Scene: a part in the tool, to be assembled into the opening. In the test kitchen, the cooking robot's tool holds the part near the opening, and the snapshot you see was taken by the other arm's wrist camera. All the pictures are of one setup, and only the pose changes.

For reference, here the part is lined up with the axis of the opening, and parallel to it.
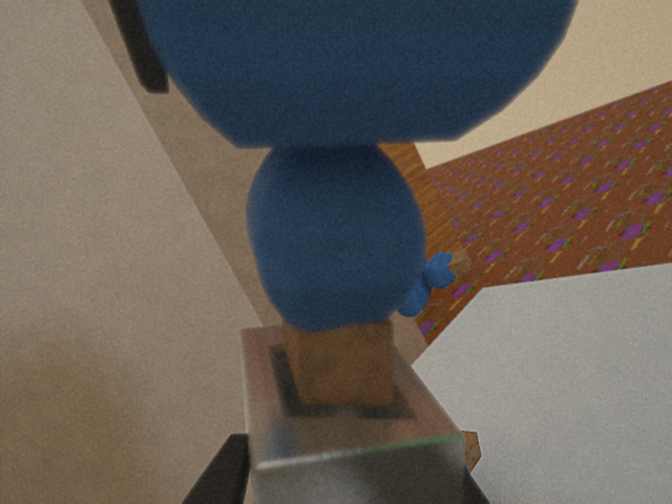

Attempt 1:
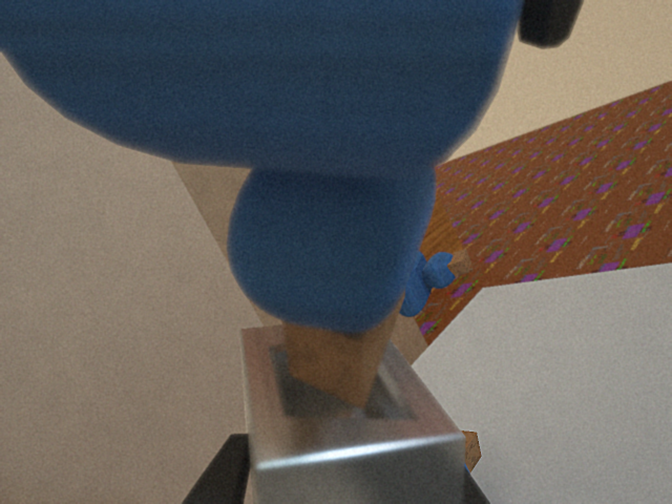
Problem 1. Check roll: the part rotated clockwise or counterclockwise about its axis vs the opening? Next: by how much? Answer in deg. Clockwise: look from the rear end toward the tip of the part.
31° clockwise
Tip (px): [349, 343]
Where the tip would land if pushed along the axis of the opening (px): [349, 368]

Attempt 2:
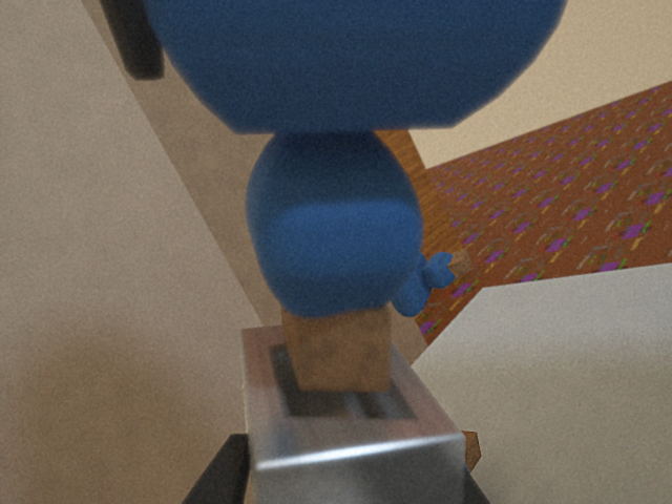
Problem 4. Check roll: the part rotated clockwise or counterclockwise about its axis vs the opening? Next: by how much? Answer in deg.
0°
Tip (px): [328, 358]
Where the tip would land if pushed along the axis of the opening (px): [328, 367]

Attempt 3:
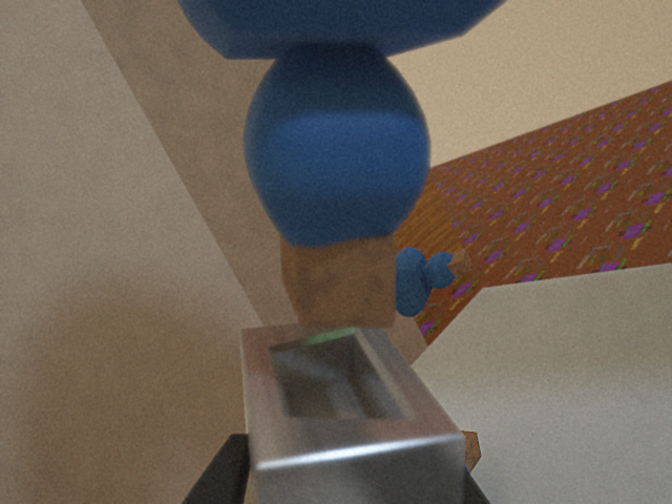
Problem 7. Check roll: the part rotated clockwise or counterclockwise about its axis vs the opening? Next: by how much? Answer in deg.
0°
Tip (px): [329, 300]
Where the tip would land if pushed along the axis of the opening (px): [331, 370]

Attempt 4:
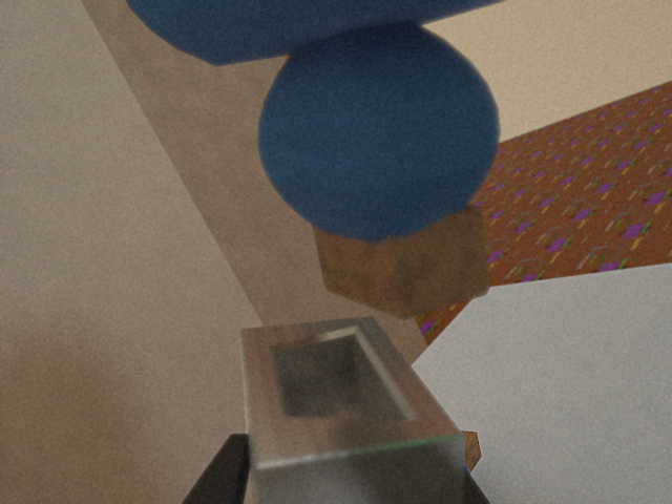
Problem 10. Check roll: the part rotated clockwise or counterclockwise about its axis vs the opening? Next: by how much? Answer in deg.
21° counterclockwise
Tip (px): [393, 290]
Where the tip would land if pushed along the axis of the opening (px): [393, 374]

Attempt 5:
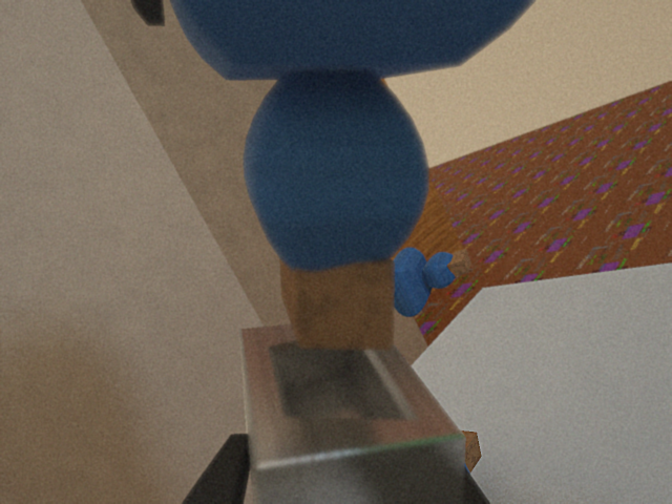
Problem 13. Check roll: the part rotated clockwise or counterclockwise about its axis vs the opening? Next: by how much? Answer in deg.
0°
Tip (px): [328, 319]
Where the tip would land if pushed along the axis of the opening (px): [329, 370]

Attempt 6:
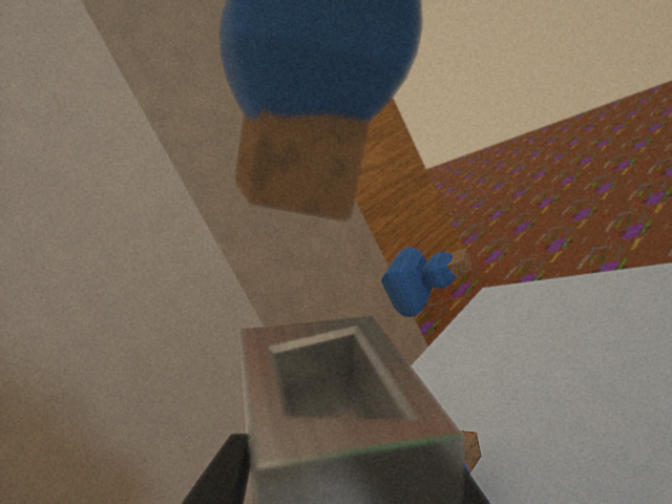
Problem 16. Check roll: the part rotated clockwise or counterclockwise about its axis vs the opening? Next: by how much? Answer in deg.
3° counterclockwise
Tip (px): [283, 198]
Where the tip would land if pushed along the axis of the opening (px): [291, 376]

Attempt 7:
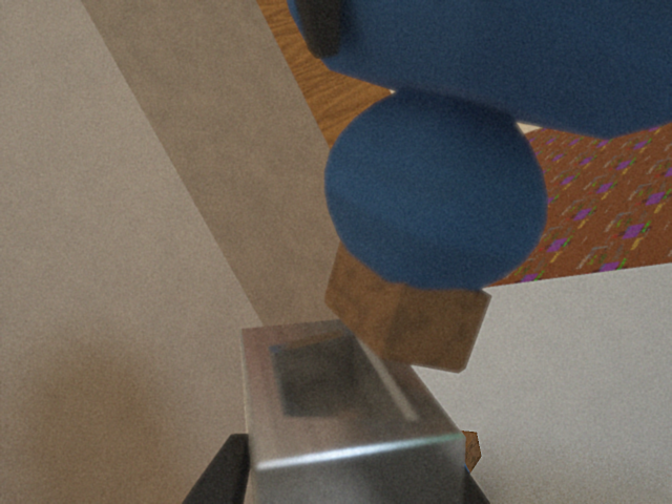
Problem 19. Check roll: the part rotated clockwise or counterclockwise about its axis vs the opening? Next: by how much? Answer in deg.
14° counterclockwise
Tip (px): [381, 331]
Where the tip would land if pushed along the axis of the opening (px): [381, 366]
